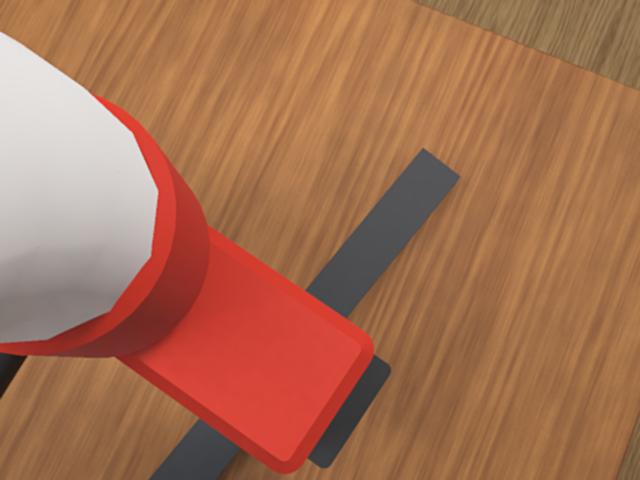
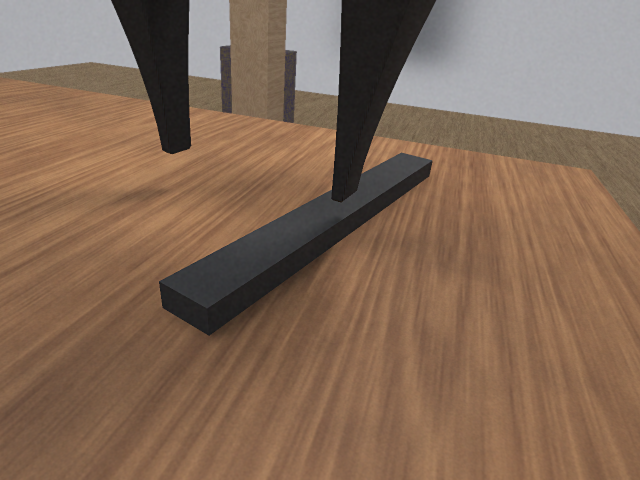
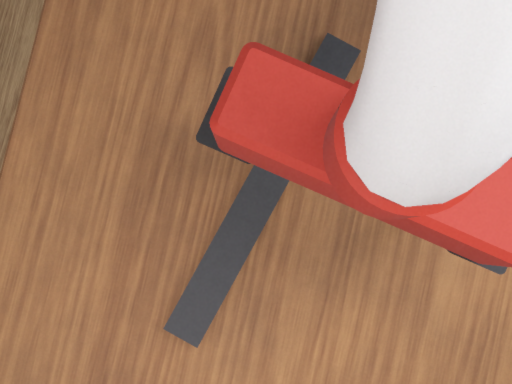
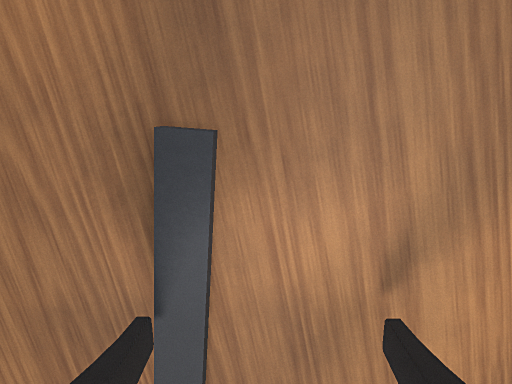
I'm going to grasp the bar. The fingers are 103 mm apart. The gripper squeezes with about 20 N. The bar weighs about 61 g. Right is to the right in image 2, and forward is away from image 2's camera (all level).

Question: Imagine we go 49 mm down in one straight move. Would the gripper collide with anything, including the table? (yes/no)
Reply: yes
